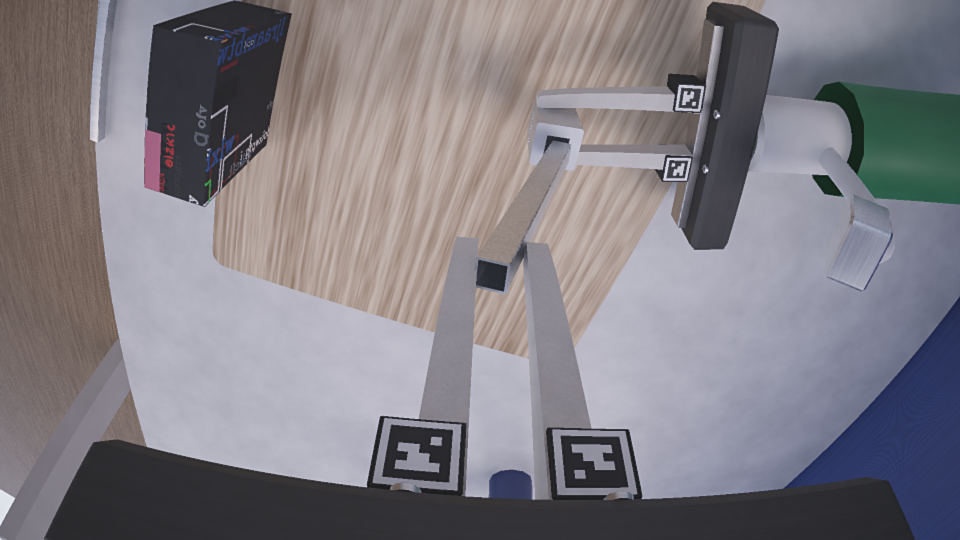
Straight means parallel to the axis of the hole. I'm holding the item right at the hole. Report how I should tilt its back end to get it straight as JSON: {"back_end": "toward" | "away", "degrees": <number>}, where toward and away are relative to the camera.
{"back_end": "away", "degrees": 13}
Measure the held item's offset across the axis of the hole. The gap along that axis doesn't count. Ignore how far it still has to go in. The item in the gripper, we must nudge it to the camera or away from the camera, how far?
To the camera, 1.3 mm.
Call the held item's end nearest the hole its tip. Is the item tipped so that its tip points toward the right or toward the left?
Its tip points toward the right.
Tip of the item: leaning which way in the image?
Right
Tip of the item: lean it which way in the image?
Left
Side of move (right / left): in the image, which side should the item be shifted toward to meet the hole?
Left
